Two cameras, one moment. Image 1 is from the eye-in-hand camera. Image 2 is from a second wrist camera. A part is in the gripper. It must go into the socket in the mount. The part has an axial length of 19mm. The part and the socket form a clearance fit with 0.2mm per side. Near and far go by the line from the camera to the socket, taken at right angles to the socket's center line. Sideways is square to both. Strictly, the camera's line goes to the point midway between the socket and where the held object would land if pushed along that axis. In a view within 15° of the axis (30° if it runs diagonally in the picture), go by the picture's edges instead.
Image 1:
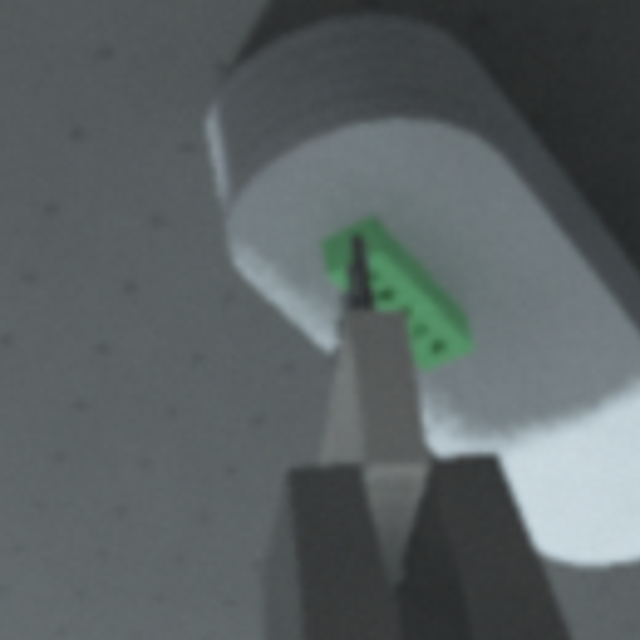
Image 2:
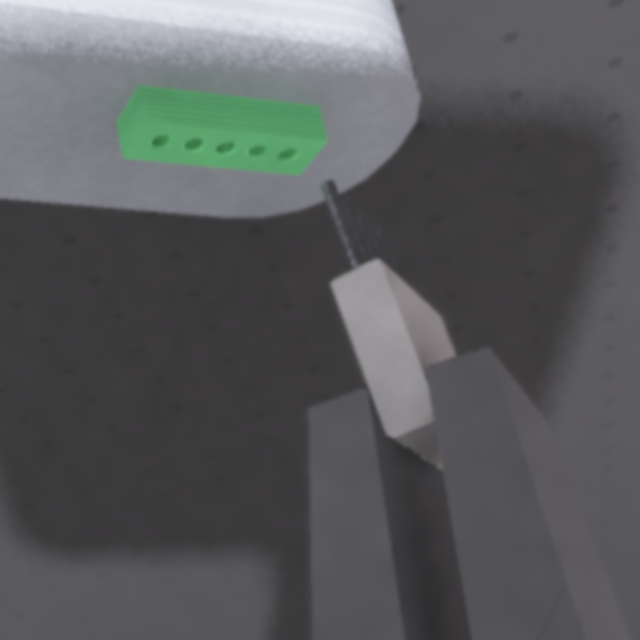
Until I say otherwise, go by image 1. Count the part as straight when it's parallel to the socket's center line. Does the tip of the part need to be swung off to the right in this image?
No.

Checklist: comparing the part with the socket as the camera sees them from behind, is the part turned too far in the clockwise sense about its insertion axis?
Yes

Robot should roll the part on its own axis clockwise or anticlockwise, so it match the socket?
anticlockwise

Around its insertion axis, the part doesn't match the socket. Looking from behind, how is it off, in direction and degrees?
Clockwise by 37°

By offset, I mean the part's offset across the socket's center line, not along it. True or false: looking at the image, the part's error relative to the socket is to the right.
False

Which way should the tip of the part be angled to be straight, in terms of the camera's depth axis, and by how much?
Toward the camera, 6°

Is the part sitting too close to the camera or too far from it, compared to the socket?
Too close
